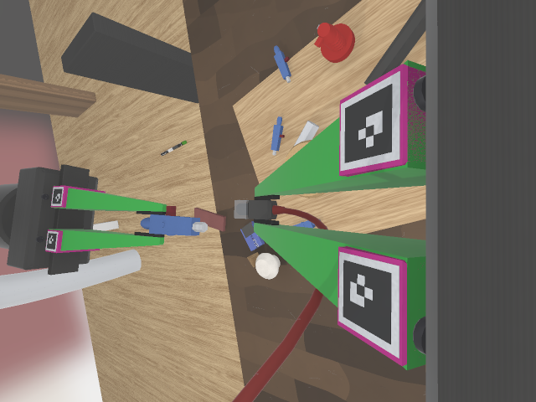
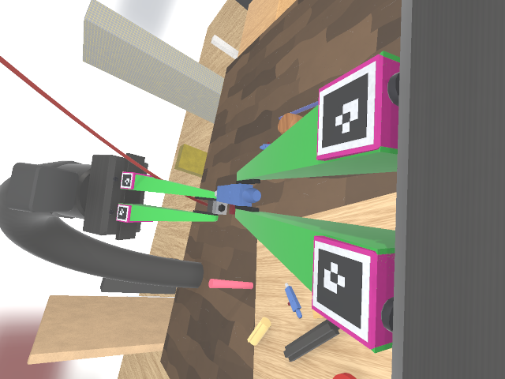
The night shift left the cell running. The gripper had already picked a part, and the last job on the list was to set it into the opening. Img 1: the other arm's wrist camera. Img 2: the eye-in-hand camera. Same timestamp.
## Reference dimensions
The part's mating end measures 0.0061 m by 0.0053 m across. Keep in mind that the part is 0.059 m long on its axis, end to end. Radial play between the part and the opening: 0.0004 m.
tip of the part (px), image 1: [204, 227]
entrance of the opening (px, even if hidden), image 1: [239, 209]
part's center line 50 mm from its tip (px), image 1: [151, 223]
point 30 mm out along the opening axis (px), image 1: [202, 208]
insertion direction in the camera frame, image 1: [0.86, 0.00, -0.51]
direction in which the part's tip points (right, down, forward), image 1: [0.86, 0.00, -0.51]
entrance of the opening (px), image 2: [221, 208]
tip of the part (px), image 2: [217, 193]
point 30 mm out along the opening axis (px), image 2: [237, 210]
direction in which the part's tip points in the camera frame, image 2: [-0.48, -0.01, 0.88]
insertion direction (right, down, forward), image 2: [-0.48, -0.01, 0.88]
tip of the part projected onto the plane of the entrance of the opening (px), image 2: [210, 193]
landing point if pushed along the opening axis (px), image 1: [226, 228]

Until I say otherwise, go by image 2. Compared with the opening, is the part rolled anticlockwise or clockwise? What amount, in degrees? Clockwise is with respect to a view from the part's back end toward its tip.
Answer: Unclear from this view: somewhere between 5 degrees clockwise and 29 degrees anticlockwise. A closer look or another angle would help.

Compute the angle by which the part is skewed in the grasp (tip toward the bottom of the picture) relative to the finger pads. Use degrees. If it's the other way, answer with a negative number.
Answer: 0

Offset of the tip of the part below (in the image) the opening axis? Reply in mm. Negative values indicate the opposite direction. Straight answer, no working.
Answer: -11

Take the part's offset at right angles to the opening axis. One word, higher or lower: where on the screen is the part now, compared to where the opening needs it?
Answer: higher

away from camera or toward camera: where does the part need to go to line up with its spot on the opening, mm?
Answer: away from camera, 11 mm
